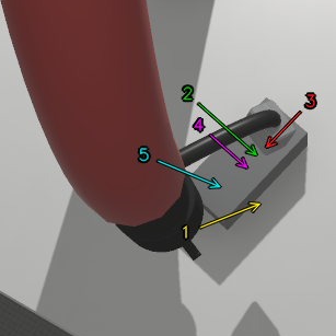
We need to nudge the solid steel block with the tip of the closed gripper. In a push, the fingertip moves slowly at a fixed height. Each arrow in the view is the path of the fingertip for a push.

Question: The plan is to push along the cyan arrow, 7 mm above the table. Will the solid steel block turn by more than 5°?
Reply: Yes
